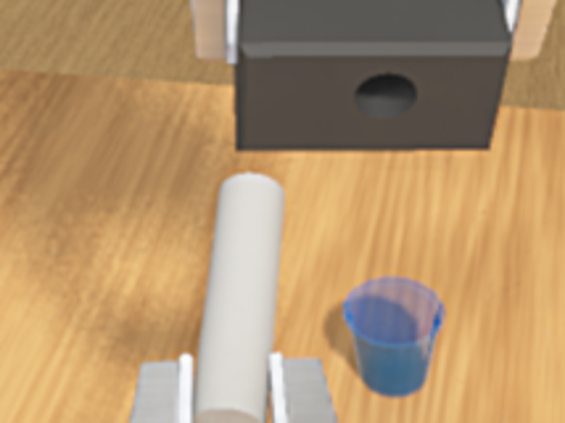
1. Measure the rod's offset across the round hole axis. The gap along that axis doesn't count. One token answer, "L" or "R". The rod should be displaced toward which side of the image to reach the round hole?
R
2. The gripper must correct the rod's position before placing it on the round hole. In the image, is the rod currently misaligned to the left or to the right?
To the left
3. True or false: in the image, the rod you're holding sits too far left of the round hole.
True
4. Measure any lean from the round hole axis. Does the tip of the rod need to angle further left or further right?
Further left
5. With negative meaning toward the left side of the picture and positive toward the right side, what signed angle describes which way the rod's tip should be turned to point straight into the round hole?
-6°
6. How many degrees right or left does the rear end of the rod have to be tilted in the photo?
6° right.
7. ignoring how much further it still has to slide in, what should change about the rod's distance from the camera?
make it farther
